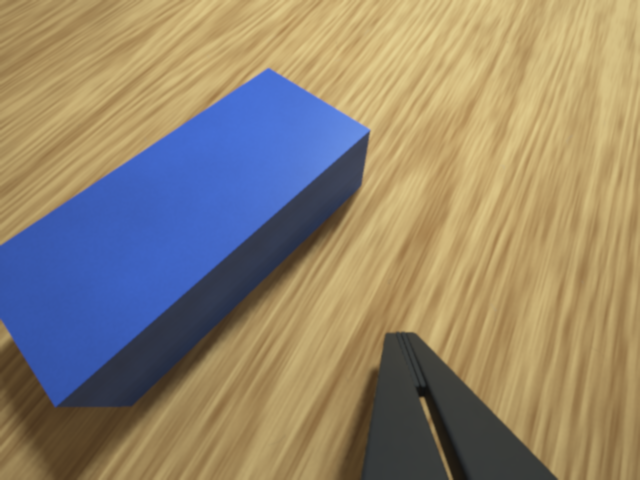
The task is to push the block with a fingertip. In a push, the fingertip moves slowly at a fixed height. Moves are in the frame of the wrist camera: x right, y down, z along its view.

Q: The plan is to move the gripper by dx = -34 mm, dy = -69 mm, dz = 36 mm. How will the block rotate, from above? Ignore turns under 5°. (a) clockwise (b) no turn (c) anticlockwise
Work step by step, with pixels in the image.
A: The push goes from (399, 336) to (299, 150).
In the image, it goes mostly up.
The center of mass is at (207, 217). Projected to the push's height, it's at (212, 223).
The push's line passes right of the center of mass.
Pushing up, right of the center of mass, turns it counterclockwise.
Answer: c

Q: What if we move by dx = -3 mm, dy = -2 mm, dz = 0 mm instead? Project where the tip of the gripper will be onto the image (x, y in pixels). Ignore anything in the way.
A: (389, 328)

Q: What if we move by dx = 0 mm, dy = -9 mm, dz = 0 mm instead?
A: (399, 309)
